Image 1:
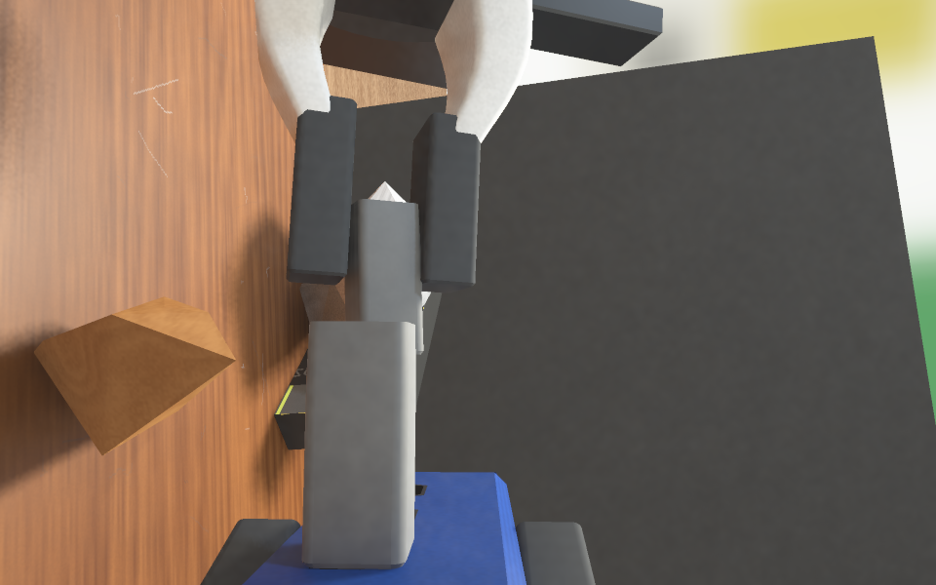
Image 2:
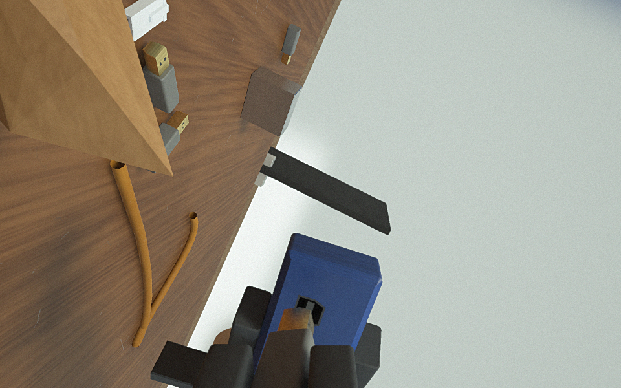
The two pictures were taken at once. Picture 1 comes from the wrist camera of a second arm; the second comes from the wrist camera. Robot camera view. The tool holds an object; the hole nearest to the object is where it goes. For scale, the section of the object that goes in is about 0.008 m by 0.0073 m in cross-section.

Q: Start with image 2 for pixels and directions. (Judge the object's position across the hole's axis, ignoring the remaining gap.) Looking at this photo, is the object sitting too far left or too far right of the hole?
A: It's sitting too far left.
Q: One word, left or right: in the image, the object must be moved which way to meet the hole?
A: right
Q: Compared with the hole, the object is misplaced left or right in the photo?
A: Left
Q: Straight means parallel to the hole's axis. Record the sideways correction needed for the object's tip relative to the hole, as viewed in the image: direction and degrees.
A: Left, 2°
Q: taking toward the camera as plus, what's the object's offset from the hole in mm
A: +3.7 mm
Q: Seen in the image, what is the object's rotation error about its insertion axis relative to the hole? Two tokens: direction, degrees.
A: anticlockwise 29
